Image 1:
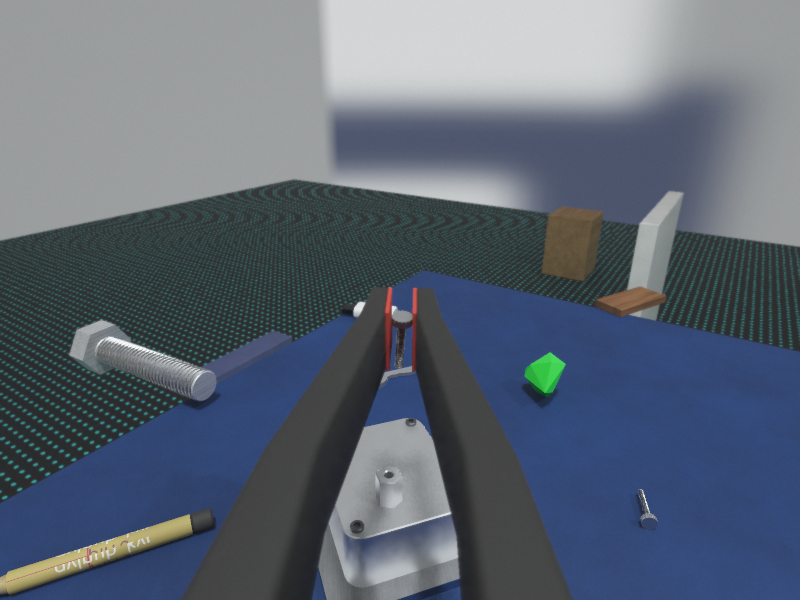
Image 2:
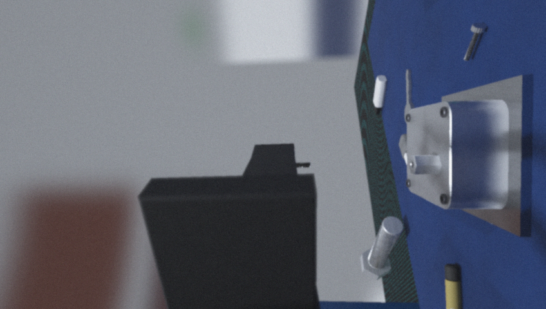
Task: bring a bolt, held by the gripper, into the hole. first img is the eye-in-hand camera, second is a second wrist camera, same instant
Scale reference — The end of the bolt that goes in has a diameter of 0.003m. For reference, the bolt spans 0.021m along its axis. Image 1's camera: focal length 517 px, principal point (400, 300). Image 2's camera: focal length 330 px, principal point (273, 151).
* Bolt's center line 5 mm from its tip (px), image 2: (300, 165)
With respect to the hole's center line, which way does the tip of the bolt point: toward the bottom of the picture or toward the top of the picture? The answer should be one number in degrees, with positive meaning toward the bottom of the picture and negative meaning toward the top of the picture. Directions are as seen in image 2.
0
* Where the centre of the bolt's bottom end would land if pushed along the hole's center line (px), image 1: (398, 486)
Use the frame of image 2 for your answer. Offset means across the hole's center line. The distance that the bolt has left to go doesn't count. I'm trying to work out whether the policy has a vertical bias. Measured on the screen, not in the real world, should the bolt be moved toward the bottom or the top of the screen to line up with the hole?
Bottom
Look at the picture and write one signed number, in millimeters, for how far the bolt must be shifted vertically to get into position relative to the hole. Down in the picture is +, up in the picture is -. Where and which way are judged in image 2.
+1 mm
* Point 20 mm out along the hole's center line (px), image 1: (388, 433)
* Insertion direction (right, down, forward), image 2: [1.00, -0.02, -0.08]
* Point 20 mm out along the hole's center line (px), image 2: (373, 165)
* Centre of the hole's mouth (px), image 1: (388, 474)
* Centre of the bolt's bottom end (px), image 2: (310, 164)
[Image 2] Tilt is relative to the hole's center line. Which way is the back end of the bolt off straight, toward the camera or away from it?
Toward the camera, by 9°.
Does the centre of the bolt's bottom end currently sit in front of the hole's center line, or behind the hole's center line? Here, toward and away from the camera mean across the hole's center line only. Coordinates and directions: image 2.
In front
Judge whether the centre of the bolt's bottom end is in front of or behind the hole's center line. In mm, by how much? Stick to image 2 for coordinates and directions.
In front, 8 mm
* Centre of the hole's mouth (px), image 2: (412, 164)
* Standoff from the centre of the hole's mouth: 54 mm
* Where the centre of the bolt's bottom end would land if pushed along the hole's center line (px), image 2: (417, 163)
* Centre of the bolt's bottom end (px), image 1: (398, 366)
